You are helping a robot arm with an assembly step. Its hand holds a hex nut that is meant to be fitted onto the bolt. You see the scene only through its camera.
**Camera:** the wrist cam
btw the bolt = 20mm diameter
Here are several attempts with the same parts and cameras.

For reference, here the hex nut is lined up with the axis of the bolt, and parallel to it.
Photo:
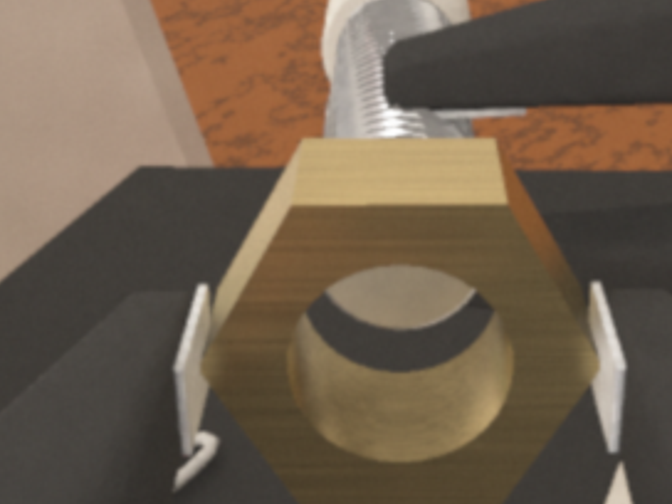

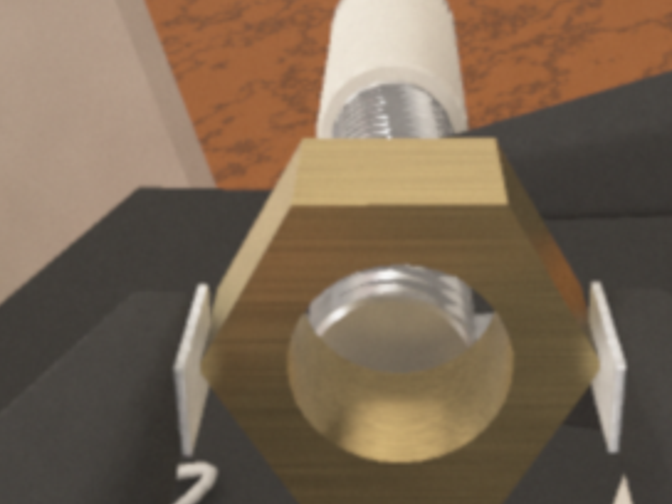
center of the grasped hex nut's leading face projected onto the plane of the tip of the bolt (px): (399, 268)
